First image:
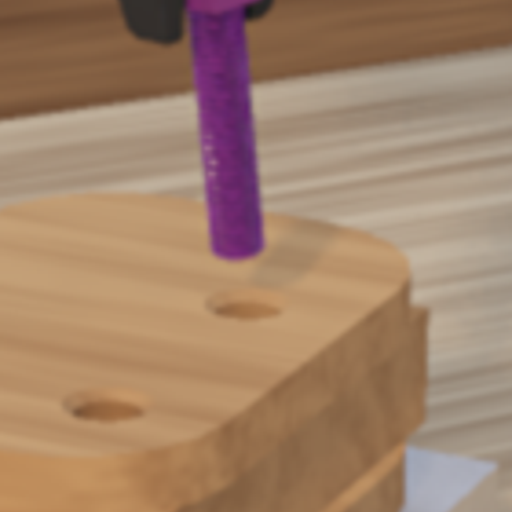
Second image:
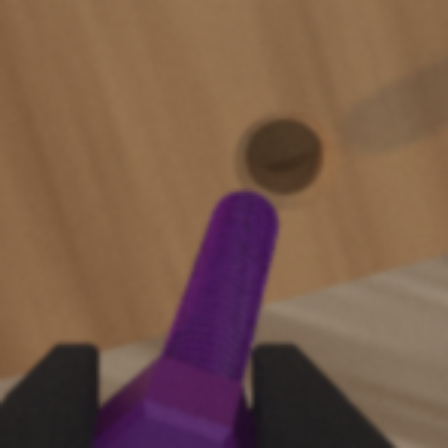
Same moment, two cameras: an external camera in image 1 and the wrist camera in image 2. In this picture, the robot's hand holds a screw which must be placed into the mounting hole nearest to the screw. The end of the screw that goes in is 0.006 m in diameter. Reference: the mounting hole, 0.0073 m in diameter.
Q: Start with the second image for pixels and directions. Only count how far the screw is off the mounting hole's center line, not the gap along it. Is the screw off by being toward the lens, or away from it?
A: Away from the lens, 1.5 mm.

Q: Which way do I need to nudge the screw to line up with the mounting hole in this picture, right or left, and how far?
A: Right, 4.4 mm

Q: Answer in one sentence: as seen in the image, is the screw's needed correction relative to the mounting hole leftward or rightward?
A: Its needed correction is rightward.

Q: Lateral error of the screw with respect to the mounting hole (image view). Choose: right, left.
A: Left

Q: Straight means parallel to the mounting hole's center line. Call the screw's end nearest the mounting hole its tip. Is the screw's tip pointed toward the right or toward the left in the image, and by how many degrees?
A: Toward the right, 11°

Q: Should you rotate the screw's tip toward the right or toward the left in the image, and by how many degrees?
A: Toward the left, 11°

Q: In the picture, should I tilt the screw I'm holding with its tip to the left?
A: Yes
